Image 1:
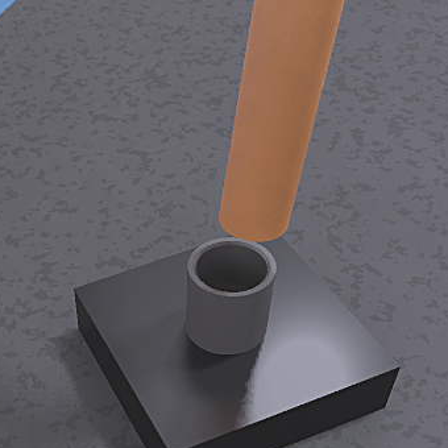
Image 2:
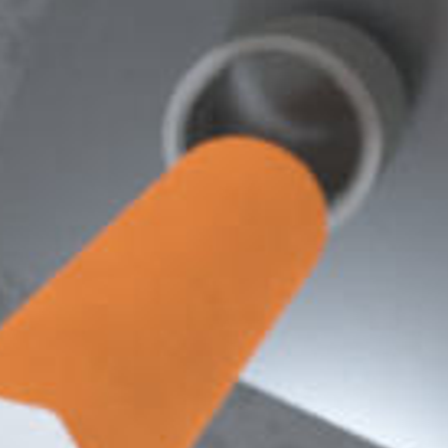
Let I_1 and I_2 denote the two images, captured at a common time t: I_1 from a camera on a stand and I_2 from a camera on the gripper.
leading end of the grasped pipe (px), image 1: [253, 220]
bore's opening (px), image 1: [231, 265]
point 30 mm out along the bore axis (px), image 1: [240, 172]
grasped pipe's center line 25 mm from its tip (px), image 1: [271, 133]
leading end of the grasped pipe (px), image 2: [240, 219]
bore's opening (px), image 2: [269, 141]
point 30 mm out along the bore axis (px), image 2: [212, 190]
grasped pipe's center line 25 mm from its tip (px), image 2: [180, 288]
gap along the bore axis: 12.0 mm
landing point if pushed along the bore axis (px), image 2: [261, 198]
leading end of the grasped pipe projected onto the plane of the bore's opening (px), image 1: [249, 255]
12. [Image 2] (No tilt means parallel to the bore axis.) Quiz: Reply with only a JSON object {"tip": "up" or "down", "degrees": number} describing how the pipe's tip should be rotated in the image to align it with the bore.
{"tip": "down", "degrees": 4}
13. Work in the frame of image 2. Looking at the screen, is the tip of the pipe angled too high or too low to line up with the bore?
Too high
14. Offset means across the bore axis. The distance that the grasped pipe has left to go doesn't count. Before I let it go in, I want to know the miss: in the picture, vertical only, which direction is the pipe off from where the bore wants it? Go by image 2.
Down
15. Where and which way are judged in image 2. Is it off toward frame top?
No
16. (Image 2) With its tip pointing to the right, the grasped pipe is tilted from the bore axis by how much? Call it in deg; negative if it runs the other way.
2
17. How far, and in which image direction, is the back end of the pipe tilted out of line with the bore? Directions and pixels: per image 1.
4° to the right
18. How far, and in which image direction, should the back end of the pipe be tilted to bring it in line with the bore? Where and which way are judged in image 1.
4° to the left
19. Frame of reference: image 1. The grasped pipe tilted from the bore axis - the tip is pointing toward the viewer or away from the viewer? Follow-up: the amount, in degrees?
toward, 2°
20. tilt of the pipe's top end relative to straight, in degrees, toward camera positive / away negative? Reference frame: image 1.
-2°
